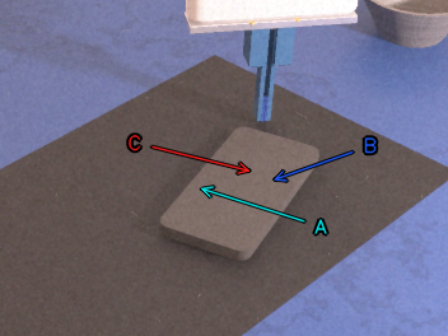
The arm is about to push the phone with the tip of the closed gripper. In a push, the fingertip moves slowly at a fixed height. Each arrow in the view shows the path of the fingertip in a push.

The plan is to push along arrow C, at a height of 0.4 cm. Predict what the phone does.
It slides, and turns clockwise by about 25° (seen from above).
